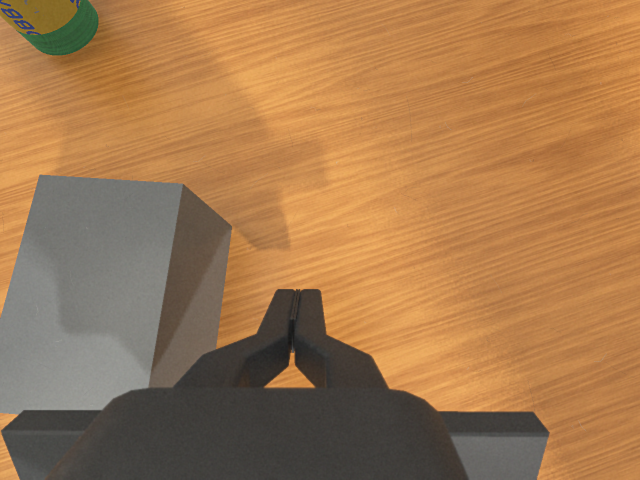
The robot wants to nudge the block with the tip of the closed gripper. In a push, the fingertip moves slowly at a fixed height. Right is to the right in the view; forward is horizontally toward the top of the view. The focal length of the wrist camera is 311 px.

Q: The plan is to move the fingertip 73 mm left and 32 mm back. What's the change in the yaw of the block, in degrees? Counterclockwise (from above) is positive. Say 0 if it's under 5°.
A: -44

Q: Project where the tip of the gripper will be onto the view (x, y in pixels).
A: (108, 390)

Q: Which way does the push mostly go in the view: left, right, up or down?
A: left
